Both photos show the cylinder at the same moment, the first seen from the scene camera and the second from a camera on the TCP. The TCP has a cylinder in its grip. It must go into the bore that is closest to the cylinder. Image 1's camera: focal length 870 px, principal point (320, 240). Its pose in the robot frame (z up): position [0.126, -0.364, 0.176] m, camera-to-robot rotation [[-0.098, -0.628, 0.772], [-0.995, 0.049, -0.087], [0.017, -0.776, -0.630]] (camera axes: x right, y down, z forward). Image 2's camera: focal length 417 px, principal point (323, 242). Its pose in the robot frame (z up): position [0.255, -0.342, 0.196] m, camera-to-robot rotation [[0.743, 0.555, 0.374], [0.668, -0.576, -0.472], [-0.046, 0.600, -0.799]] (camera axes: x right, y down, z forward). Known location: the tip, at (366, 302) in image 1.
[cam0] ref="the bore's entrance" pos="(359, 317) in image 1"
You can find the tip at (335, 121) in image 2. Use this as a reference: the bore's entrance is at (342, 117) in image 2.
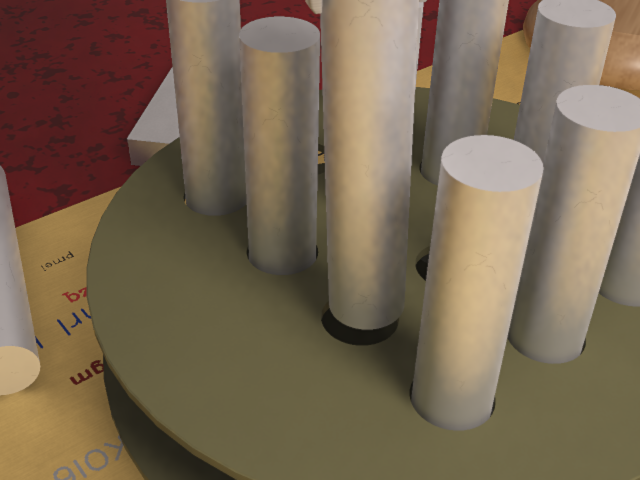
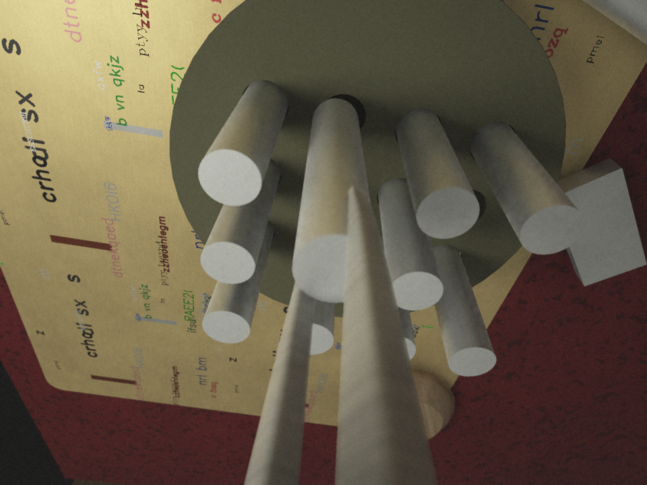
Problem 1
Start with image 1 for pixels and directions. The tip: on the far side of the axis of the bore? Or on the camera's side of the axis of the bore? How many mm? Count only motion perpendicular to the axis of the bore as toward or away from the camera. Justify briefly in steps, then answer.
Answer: Image 1: tip at (366, 302), bore at (359, 317)
Image 2: tip at (335, 121), bore at (342, 117)
Let g be the gap along the axis, d the offset away from image 1's camera, and s the offset to the right in image 1
s ≈ 1.7 mm
In image 1 it looks 4.3 mm out along the axis: 0.72 g + 0.69 d = 4.3
In image 2 it looks -3.2 mm across the axis (right is positive): 0.61 d - 0.79 s = -3.2
Solving: g = 8.9 mm, d = -3.0 mm
=> 3.0 mm to the camera's side
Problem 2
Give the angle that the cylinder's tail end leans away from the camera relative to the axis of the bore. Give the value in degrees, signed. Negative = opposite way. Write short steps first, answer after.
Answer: If it were straight, the cylinder would be seen about 47° from end-on
It's seen about 46° from end-on
Its tail end leans 47 - 46 = 1° towards the camera, so its tip points away from the camera
=> -1
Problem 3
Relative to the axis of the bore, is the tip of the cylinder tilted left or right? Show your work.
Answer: Tip at (366, 302)
50 mm back along its center line: (368, 152)
If it were straight, that would be at (377, 150)
The difference has a component of 9.1 px left
At about 4.17 px/mm, that's 9.1 / 4.17 = 2.2 mm
Its tail end leans asin(2.2 / 50) = 3° that way, so its tip points right
=> Right
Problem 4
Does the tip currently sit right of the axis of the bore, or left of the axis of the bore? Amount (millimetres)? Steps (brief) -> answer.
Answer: Tip at (366, 302), bore at (359, 317)
Gap along the axis ≈ 9.0 mm
Pushed straight in, it lands at (365, 325)
Its miss has a component of 5.8 px right
Scale that way ≈ 3.52 px/mm
Offset = 5.8 / 3.52 = 1.6 mm
=> 1.6 mm right
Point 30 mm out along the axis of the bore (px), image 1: (365, 235)
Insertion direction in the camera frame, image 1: [-0.02, 0.78, 0.63]
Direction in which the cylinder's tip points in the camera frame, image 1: [0.03, 0.77, 0.64]
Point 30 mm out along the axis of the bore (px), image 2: (341, 143)
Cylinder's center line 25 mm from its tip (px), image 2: (335, 141)
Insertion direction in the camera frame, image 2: [0.05, -0.60, 0.80]
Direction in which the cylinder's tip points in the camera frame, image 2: [0.02, -0.57, 0.82]
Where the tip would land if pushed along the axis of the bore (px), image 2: (335, 114)
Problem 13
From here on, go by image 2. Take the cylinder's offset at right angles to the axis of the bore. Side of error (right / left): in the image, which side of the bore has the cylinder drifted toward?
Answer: Left
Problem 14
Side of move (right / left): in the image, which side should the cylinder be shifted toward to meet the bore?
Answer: Right
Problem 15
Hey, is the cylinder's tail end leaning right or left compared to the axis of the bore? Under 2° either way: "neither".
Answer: neither
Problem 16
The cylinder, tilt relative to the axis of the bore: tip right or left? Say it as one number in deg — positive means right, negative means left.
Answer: -1
